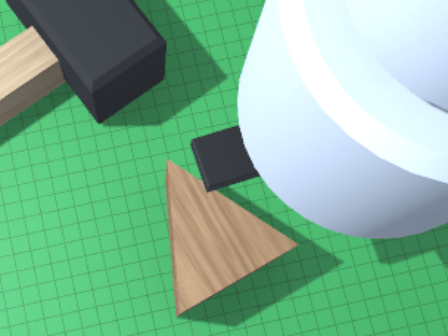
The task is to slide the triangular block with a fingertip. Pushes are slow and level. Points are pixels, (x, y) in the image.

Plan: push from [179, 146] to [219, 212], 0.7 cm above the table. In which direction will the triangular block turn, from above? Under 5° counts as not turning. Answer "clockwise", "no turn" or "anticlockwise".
no turn
